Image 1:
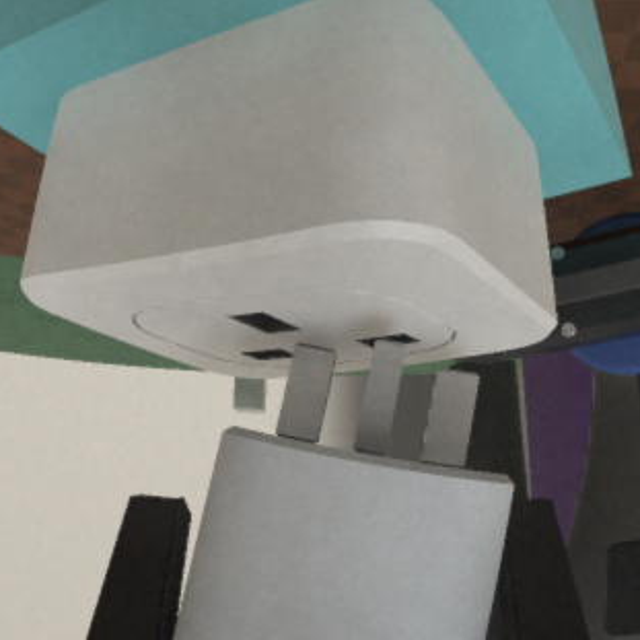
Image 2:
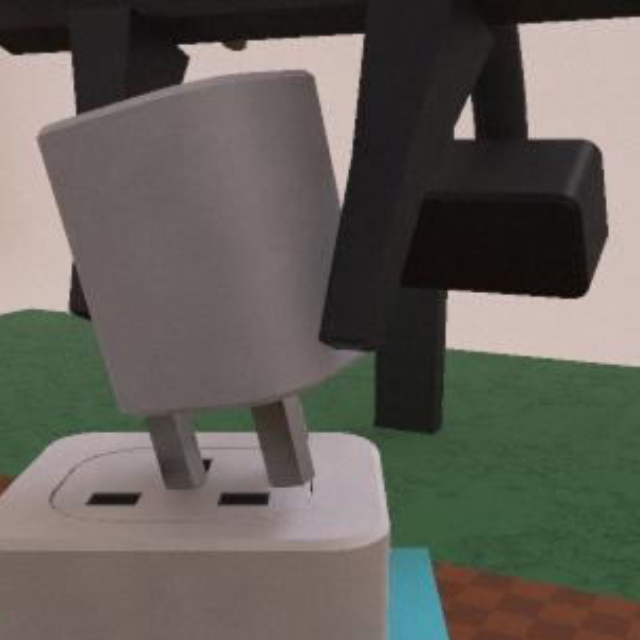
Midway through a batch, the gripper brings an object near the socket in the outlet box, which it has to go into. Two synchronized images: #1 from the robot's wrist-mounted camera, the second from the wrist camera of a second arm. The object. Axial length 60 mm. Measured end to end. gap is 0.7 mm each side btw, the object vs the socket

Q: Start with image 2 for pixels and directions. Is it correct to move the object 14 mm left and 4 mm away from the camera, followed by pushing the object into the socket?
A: Not yet. Tilt the object's back end 12.2° right and 2.0° towards the camera, pivoting on its tip. Roll it 28.4° counterclockwise, as seen from its back end. Then make that move, and slide it straight in.
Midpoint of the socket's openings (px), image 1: x=294, y=335
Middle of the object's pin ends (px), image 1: x=388, y=352
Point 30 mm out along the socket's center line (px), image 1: x=288, y=532
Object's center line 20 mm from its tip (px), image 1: x=361, y=488
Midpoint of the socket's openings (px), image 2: x=187, y=480
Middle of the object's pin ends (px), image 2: x=268, y=464
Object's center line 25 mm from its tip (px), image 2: x=232, y=323
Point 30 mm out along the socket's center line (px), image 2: x=177, y=310
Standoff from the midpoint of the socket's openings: 4 mm
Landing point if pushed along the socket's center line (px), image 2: x=268, y=484
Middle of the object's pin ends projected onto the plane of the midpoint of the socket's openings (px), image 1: x=388, y=327
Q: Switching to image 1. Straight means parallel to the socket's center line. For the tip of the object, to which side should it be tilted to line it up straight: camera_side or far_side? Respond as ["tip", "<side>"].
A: ["tip", "far_side"]
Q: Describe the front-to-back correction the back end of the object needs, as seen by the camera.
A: Leaning toward the camera
